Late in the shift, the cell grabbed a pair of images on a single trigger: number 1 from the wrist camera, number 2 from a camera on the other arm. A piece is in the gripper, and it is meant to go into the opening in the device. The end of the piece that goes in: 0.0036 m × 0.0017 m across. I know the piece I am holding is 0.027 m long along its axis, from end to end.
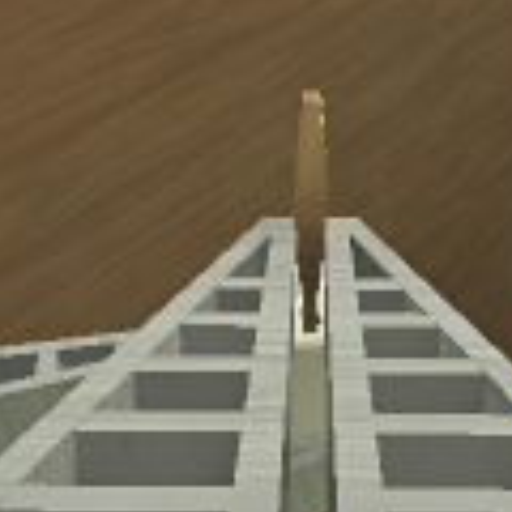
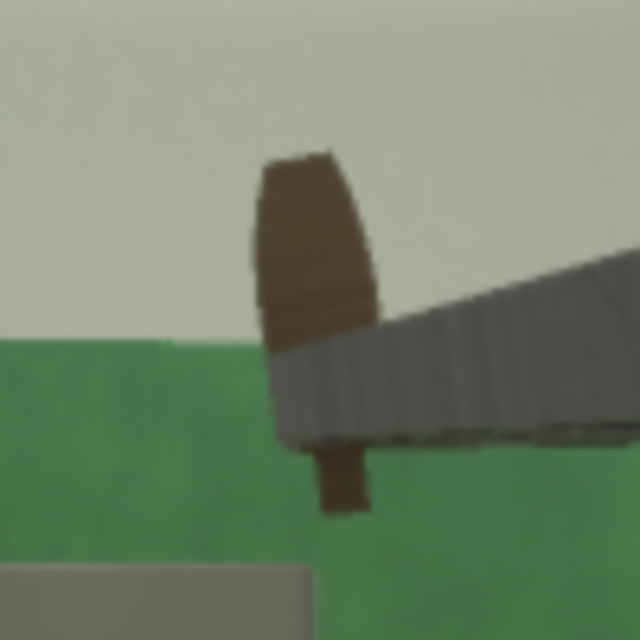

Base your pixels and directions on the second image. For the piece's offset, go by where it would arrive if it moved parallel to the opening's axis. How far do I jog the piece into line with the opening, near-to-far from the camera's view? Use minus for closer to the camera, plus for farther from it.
+1.1 mm
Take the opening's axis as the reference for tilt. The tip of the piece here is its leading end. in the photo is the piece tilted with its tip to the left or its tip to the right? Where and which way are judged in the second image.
right
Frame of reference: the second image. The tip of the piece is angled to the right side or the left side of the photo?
It is angled to the right side.
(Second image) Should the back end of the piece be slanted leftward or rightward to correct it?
It should be slanted rightward.
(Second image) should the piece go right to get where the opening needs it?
no
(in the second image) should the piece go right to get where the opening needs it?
no
